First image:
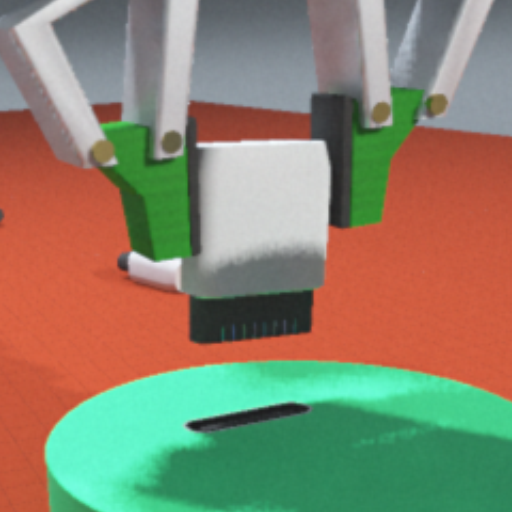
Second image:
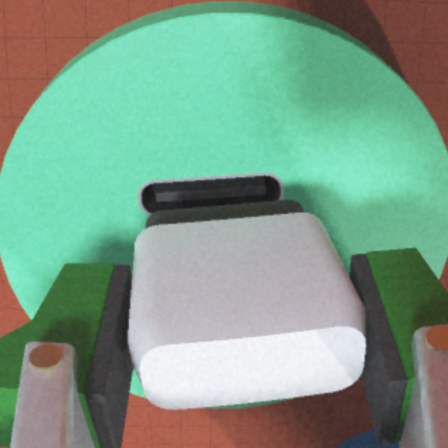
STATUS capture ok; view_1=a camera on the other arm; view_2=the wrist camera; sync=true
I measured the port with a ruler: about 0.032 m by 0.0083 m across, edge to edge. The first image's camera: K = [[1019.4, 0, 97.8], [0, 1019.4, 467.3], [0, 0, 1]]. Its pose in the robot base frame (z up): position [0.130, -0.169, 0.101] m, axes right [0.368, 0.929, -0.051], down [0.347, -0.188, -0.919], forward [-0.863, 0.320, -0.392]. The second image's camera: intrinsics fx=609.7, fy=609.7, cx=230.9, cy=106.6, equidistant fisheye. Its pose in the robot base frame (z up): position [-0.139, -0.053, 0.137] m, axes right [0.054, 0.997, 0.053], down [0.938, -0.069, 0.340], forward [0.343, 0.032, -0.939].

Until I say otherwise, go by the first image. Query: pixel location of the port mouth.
(248, 416)
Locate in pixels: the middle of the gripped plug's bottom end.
(250, 335)
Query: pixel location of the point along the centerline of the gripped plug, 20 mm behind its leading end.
(253, 250)
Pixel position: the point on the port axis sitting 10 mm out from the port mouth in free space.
(248, 377)
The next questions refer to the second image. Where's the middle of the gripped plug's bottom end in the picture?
(225, 222)
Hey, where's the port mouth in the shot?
(210, 195)
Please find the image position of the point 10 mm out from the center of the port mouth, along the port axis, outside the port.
(211, 217)
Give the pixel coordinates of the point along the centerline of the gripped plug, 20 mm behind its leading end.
(236, 277)
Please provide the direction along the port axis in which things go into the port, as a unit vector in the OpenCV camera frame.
[-0.05, -0.34, 0.94]
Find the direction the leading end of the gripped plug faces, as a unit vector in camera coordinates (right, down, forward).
[-0.10, -0.30, 0.95]
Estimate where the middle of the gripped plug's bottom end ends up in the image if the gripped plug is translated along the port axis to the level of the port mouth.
(221, 179)
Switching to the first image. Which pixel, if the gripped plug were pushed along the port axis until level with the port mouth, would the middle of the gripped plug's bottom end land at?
(250, 410)
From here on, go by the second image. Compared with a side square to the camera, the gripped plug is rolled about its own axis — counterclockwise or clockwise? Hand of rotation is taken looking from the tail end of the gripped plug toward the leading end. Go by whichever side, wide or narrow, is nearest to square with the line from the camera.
Clockwise
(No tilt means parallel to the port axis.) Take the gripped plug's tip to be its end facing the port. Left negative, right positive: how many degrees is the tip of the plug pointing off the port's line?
-3°
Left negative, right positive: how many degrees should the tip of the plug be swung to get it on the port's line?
3°
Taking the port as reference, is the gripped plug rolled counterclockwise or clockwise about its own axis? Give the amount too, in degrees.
1° clockwise
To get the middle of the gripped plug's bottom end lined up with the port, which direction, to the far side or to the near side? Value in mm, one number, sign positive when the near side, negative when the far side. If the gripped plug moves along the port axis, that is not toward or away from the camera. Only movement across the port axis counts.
-3.8
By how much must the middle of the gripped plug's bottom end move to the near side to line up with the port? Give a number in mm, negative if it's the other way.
-3.8
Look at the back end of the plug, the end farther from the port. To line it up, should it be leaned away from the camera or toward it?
Away
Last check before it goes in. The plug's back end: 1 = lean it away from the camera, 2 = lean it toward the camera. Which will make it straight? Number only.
1
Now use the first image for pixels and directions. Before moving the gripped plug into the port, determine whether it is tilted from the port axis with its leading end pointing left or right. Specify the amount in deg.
1° left
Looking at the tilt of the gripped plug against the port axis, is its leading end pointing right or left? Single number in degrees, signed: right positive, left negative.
-1
